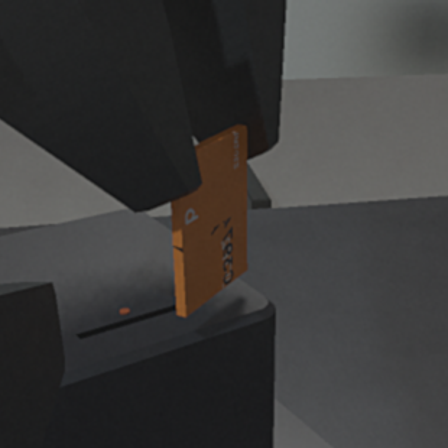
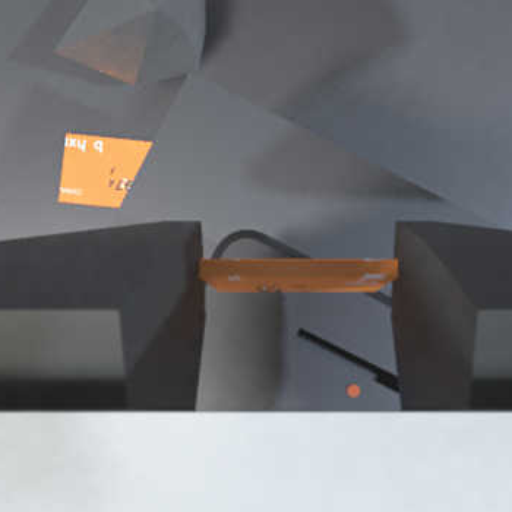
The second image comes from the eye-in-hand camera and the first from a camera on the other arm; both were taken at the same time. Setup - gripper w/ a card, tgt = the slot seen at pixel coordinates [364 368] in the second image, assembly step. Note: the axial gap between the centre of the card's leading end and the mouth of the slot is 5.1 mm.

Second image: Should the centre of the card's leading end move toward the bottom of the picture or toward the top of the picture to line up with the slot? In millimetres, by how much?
Down, 13.0 mm
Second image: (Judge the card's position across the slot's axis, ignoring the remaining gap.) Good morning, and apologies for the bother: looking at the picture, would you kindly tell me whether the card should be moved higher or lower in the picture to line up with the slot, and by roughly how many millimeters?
Lower, by 13.0 mm
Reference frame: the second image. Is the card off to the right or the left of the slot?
It's off to the left.
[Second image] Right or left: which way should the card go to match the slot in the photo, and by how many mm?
Right, 10.8 mm
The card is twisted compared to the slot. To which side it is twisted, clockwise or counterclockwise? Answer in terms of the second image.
Counterclockwise
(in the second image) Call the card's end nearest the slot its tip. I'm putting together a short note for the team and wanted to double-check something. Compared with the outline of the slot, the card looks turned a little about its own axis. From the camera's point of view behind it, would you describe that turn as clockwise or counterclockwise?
Counterclockwise
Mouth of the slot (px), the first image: (133, 320)
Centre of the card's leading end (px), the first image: (214, 292)
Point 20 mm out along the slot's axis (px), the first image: (125, 230)
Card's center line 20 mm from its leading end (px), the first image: (211, 201)
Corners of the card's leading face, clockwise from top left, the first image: (177, 315), (239, 268), (247, 271), (186, 318)
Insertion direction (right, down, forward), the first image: [-0.03, 0.85, 0.53]
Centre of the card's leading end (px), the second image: (297, 285)
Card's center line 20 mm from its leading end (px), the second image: (297, 275)
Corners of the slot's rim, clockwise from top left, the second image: (300, 327), (436, 395), (429, 409), (293, 340)
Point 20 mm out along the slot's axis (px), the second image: (376, 372)
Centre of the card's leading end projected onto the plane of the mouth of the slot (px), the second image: (296, 287)
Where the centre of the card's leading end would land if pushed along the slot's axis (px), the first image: (214, 313)
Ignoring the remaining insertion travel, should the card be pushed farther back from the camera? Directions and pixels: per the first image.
No.
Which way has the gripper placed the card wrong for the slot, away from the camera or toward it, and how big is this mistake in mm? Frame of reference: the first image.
Away from the camera, 1.1 mm.
